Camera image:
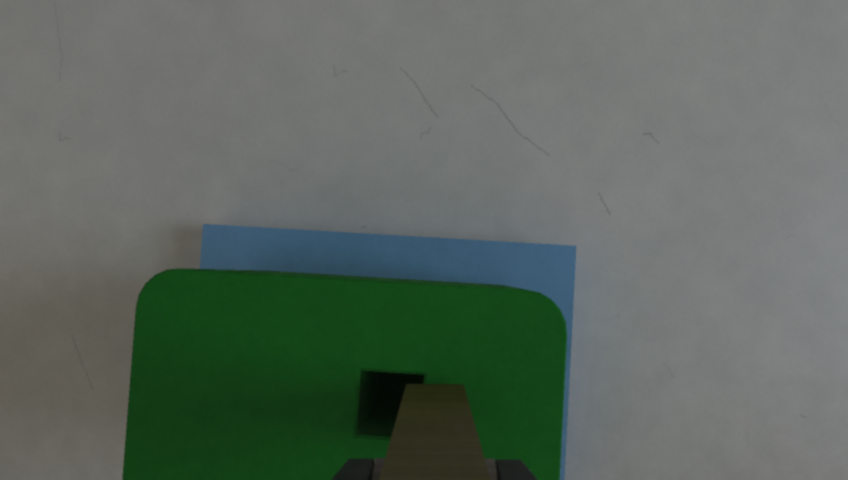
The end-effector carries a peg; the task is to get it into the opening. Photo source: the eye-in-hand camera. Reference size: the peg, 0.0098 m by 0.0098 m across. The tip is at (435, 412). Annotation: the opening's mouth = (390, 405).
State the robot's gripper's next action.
Turn the peg 3 deg clockwise, as seen from its rear end. Move the peg 8 mm to the left and 1 mm toward the top of the picture. Then guide it straight in.
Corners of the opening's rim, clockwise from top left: (360, 370), (423, 375), (420, 439), (356, 435)
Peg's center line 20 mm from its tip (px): (434, 437)
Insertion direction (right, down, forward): [0.04, 0.05, 1.00]
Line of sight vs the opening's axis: 11 deg
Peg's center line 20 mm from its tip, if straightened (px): (431, 438)
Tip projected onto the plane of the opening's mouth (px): (435, 410)
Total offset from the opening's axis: 8 mm
